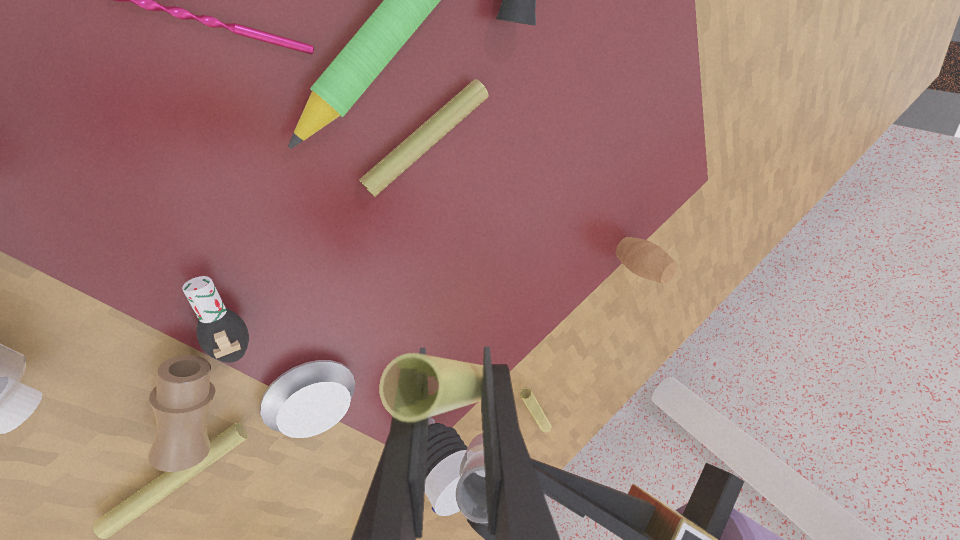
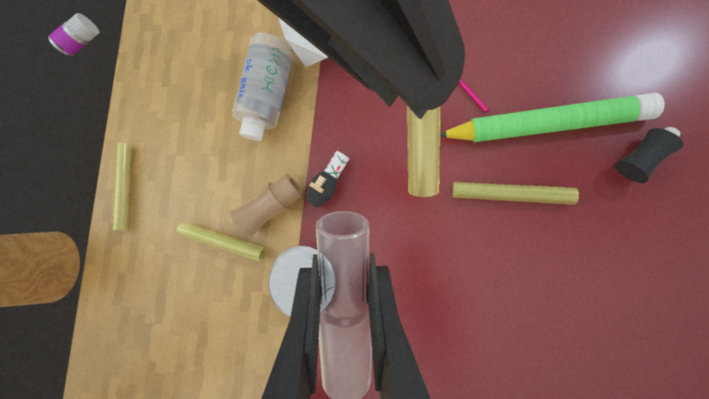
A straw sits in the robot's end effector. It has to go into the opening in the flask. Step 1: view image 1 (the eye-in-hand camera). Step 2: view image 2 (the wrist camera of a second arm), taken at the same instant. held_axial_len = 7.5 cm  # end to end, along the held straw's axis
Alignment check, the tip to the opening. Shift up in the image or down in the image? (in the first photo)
down

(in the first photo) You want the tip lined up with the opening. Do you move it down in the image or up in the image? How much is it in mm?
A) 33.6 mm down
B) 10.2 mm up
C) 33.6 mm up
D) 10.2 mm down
A

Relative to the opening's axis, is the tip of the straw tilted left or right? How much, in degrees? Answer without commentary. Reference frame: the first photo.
right, 7°

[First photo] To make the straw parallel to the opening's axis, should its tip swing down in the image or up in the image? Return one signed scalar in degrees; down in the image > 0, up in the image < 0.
0

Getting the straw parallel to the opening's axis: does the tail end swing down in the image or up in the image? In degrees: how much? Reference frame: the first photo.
0°
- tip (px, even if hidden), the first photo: (483, 382)
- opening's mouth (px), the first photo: (481, 494)
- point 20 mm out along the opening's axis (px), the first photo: (478, 513)
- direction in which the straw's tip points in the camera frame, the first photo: [0.15, 0.24, 0.96]
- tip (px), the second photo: (423, 191)
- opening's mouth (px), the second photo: (342, 223)
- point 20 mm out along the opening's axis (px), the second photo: (341, 162)
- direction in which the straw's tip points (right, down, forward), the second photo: [0.07, 0.93, 0.35]
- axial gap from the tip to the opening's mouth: 2.2 mm
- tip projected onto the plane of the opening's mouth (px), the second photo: (422, 197)
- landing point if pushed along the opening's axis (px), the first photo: (483, 382)
